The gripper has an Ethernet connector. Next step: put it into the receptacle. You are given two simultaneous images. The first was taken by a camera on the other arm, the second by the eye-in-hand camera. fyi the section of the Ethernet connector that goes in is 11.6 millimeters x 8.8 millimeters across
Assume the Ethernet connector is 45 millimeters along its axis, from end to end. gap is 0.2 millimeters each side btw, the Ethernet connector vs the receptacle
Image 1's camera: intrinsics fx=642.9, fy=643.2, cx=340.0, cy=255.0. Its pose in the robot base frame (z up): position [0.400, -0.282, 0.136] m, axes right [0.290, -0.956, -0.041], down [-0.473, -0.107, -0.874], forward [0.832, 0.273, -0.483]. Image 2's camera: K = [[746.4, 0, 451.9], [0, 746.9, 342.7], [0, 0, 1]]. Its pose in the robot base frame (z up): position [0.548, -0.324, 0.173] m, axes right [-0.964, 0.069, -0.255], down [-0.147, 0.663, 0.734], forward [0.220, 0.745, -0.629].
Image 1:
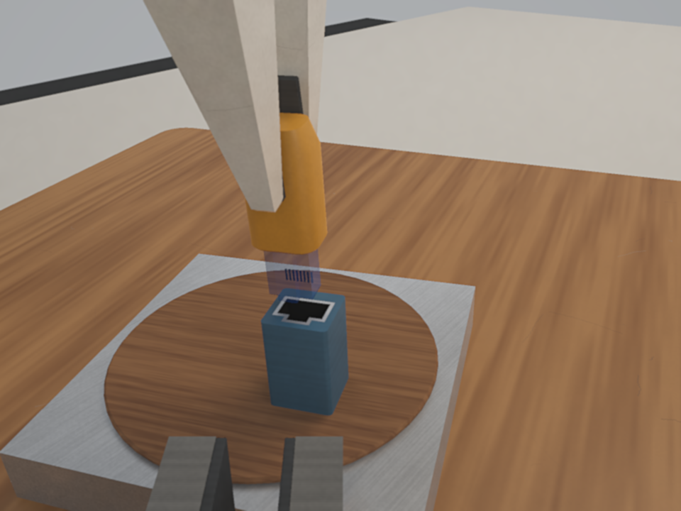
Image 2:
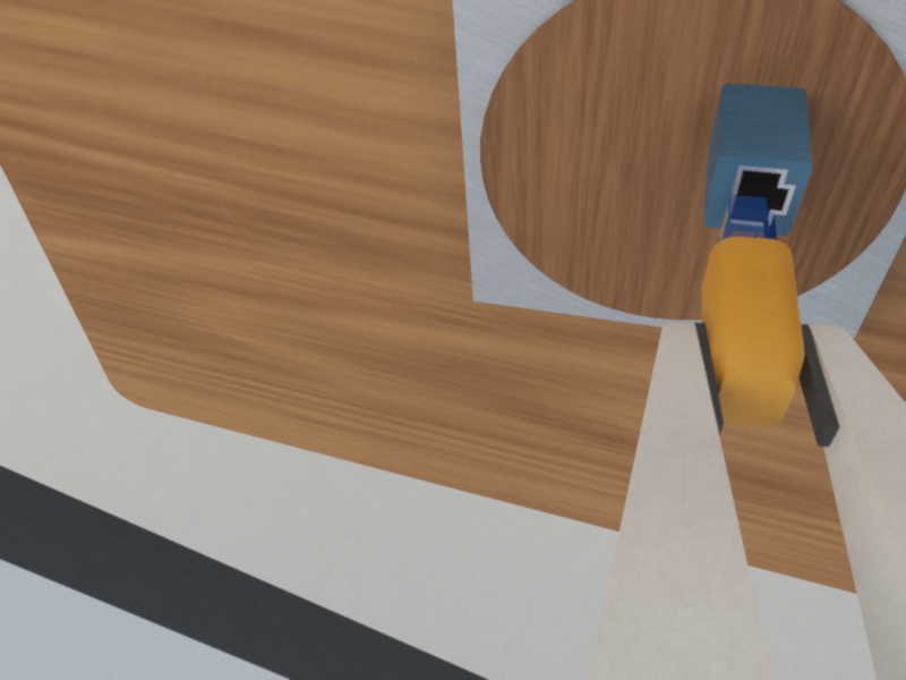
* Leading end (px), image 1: (295, 290)
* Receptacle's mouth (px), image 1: (303, 308)
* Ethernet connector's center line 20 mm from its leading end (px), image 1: (287, 221)
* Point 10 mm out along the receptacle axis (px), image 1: (301, 274)
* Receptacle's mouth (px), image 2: (754, 197)
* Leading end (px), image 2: (741, 219)
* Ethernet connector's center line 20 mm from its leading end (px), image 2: (745, 290)
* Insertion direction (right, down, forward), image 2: [0.26, -0.73, 0.63]
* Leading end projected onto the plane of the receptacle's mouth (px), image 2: (741, 207)
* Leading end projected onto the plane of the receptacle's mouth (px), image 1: (296, 303)
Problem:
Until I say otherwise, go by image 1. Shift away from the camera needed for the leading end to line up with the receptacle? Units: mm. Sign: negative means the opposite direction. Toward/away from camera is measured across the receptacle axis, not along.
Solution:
-2.8
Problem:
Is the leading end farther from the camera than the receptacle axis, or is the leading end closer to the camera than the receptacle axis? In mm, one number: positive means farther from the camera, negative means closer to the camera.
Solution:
2.8
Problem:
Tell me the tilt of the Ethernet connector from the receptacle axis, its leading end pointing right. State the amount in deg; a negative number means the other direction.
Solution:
1
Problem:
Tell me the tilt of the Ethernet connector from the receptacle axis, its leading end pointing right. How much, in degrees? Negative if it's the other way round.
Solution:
1
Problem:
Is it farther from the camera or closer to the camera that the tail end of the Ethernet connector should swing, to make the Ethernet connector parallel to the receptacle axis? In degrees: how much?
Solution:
3 degrees farther
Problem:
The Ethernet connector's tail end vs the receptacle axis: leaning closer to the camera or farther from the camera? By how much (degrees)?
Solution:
3 degrees closer
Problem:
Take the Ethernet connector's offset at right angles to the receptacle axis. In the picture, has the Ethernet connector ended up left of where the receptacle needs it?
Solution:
Yes
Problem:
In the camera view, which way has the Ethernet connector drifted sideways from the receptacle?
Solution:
To the left
